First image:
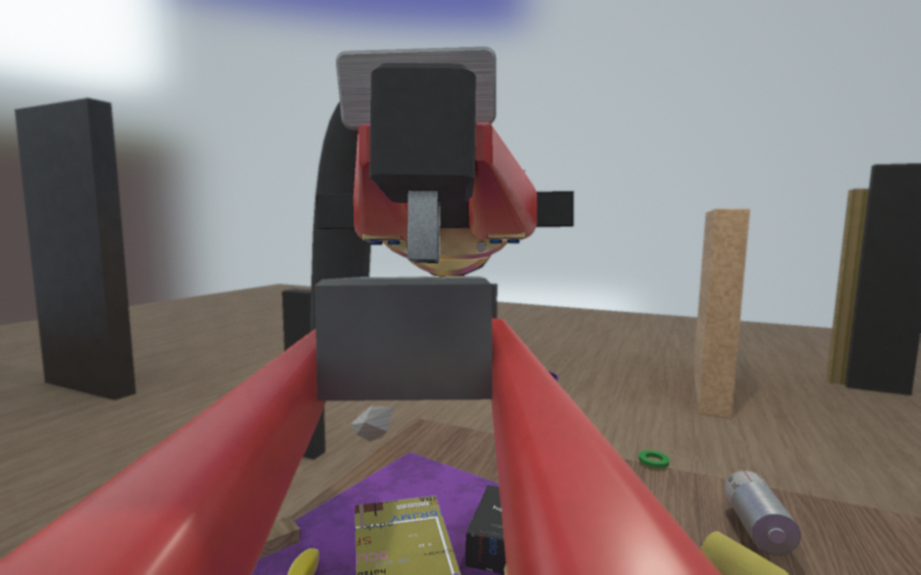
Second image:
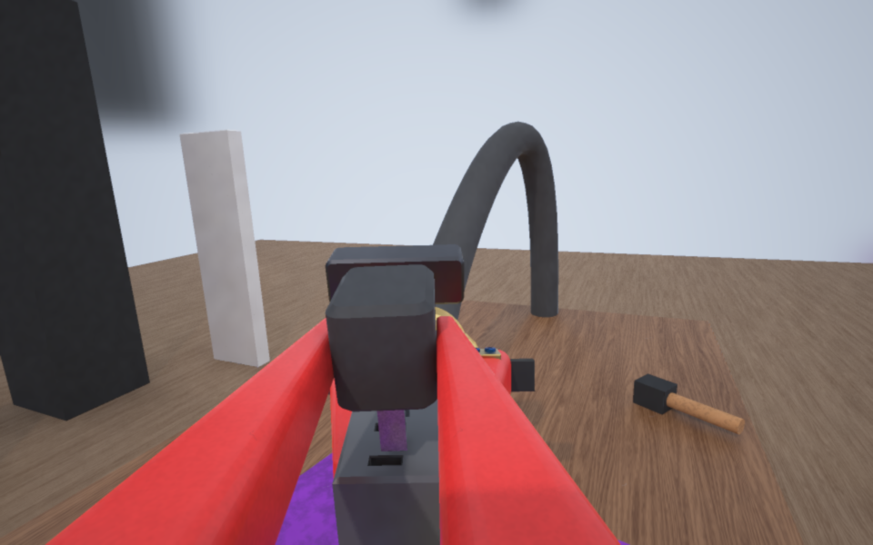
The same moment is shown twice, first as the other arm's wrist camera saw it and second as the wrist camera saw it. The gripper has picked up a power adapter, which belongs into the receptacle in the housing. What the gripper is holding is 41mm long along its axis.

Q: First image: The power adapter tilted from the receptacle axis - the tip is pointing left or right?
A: Left
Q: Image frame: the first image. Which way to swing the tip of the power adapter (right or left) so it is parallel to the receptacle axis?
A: Right
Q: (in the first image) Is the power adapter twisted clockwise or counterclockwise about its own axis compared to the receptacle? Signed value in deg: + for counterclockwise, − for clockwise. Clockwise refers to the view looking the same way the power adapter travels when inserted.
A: 0
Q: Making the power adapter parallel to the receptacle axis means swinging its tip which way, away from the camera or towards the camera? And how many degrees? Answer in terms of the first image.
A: Away, 1°
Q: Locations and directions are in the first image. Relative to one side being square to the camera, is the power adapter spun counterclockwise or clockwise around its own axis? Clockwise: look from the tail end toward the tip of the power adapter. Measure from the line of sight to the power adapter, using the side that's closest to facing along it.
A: Clockwise
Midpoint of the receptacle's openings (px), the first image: (434, 276)
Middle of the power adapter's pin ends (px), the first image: (424, 262)
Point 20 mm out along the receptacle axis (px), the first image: (433, 190)
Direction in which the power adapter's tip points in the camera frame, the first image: [-0.02, 1.00, 0.01]
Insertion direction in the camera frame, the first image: [0.01, 1.00, 0.03]
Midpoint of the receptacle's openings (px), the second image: (388, 442)
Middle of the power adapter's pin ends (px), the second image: (396, 432)
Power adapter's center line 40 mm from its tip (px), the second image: (384, 287)
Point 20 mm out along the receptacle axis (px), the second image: (384, 375)
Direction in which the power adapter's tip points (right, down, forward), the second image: [0.04, 0.94, 0.35]
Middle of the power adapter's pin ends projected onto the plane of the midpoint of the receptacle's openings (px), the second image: (397, 443)
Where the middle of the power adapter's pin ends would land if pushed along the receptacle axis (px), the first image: (424, 276)
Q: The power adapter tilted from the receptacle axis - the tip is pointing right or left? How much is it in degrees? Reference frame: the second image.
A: Right, 2°
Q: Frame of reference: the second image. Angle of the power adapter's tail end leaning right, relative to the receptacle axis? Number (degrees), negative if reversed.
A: -2
